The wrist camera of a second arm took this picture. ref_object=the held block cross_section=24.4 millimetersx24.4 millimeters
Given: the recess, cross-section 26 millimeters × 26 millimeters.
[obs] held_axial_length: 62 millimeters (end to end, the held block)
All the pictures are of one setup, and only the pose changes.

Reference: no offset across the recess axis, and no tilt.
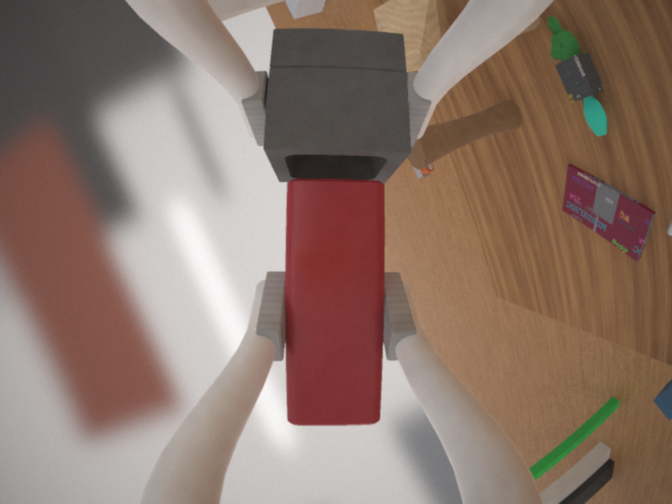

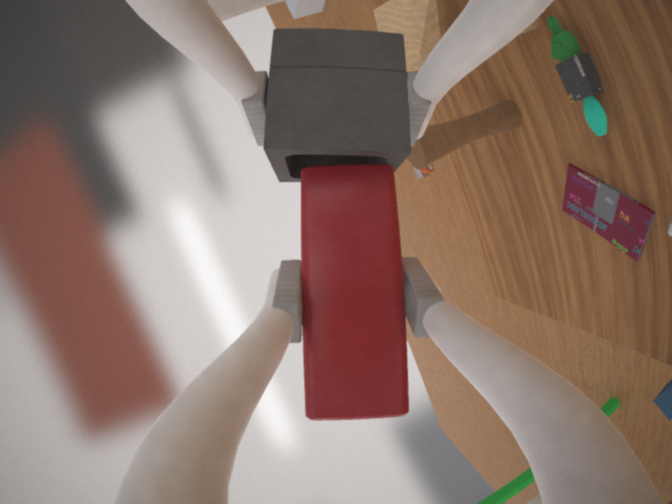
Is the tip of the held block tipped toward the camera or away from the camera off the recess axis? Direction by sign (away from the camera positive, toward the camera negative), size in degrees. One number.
12
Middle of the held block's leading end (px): (346, 182)
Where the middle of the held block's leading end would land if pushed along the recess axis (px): (346, 172)
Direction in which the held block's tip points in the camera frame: [-0.03, -0.97, 0.23]

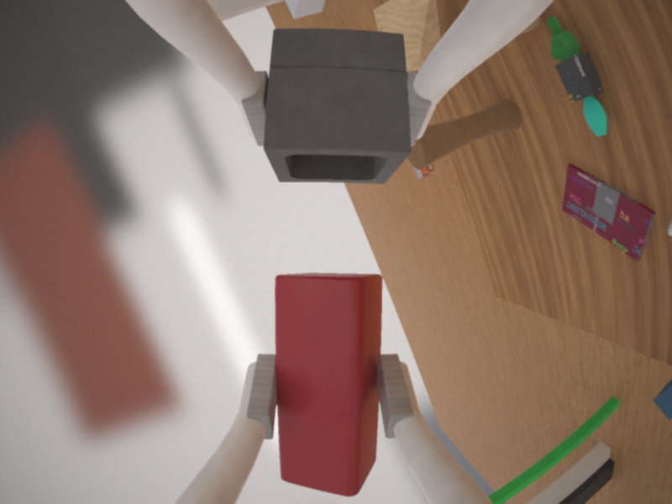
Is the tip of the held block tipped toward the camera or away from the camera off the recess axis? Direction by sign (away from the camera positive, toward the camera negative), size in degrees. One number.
0
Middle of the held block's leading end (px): (331, 274)
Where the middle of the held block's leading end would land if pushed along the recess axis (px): (332, 170)
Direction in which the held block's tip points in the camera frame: [0.01, -1.00, 0.03]

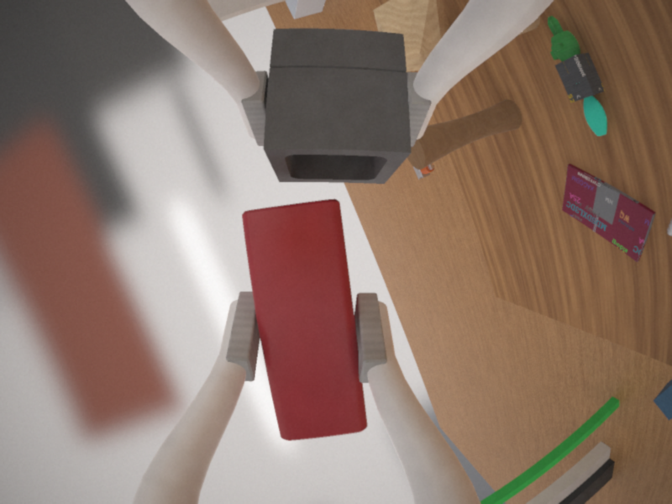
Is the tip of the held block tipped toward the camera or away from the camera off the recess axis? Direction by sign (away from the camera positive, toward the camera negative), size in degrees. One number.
-4
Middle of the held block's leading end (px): (292, 208)
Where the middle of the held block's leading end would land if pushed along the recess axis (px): (293, 167)
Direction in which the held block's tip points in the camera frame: [-0.13, -0.99, -0.05]

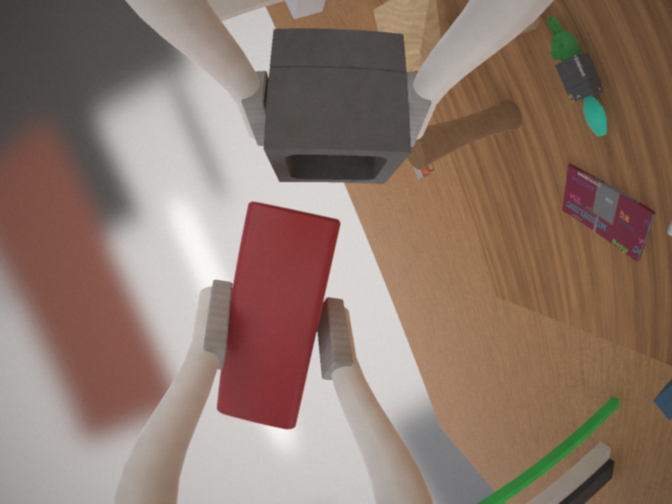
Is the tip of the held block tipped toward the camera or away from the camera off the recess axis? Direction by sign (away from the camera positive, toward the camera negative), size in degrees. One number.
-8
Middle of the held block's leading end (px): (298, 210)
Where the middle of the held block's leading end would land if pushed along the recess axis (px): (299, 171)
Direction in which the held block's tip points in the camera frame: [0.22, -0.97, -0.10]

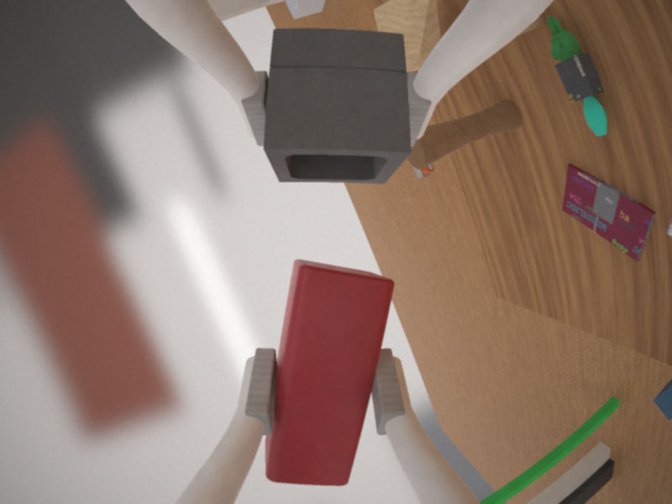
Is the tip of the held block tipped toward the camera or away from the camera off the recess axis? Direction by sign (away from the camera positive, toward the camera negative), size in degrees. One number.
-2
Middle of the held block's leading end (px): (341, 268)
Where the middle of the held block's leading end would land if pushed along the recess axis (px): (342, 169)
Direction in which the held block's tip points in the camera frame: [0.18, -0.98, -0.01]

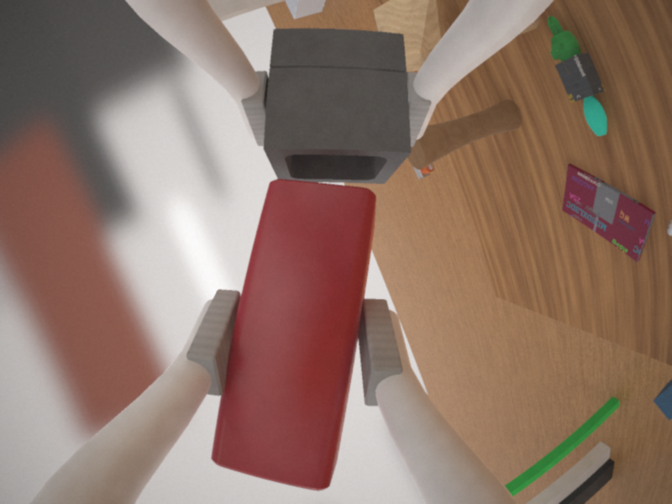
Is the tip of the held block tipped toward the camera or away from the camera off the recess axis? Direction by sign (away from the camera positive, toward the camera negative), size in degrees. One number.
16
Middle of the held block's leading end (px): (326, 205)
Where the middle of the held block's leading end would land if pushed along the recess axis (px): (326, 159)
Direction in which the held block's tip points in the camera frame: [0.16, -0.94, 0.30]

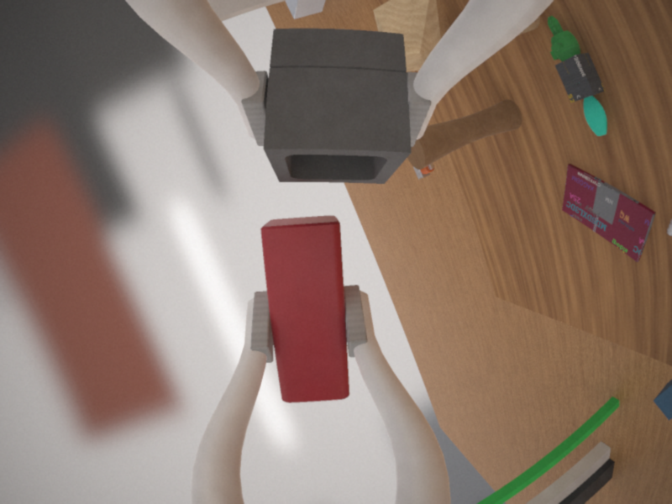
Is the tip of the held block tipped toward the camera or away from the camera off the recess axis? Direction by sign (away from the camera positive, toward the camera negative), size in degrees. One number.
-12
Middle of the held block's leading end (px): (301, 220)
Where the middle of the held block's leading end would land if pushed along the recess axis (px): (301, 184)
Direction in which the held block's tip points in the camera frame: [-0.06, -0.98, -0.19]
